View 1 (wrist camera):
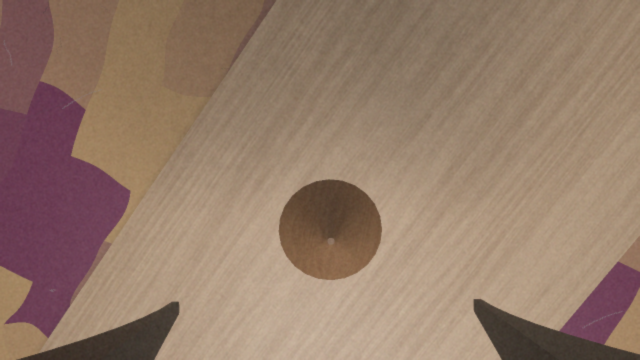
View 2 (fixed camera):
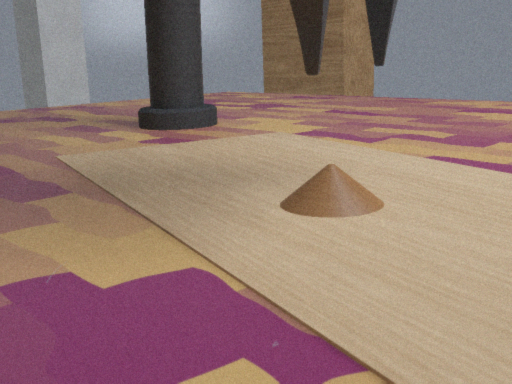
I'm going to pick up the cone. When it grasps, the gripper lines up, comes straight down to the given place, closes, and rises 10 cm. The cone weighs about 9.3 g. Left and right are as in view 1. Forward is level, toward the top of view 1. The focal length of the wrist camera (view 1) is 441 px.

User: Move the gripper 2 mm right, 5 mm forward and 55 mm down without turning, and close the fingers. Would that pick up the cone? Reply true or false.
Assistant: false

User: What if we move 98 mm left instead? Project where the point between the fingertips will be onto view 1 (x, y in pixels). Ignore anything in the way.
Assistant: (56, 304)

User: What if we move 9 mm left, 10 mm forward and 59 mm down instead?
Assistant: (307, 236)
